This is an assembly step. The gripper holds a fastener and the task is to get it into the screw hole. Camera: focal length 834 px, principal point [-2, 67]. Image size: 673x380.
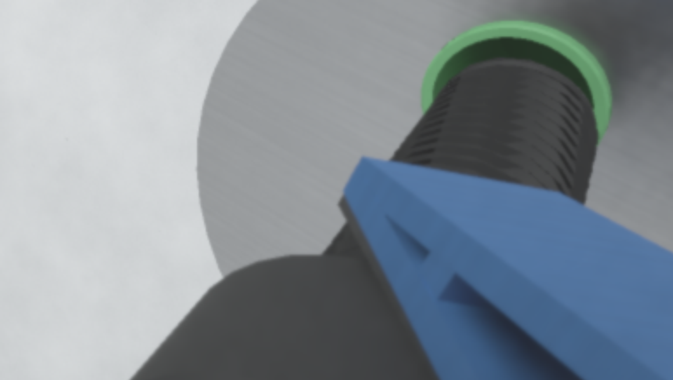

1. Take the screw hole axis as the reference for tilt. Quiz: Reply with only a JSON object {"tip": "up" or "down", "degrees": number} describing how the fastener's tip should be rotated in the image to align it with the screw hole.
{"tip": "down", "degrees": 1.7}
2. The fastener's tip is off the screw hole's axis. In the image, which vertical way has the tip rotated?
Up
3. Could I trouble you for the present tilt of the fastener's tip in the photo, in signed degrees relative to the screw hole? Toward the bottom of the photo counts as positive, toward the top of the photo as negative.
-1.7°
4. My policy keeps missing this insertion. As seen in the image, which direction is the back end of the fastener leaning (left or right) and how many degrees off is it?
Right, 2.2 degrees
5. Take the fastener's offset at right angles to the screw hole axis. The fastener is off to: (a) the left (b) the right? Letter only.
b
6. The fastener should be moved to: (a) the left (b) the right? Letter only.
a
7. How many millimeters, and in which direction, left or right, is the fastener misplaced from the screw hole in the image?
2 mm, right
